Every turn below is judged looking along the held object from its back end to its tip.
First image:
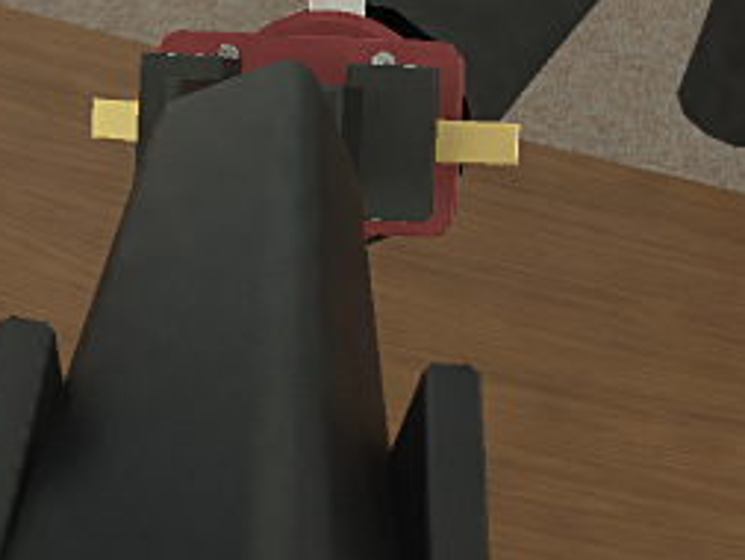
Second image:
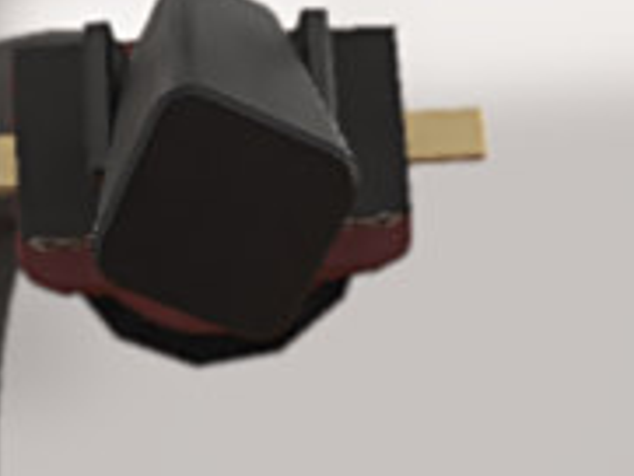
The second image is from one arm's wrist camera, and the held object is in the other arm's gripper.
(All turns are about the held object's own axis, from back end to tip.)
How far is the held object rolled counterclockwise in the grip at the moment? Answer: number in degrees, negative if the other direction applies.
28
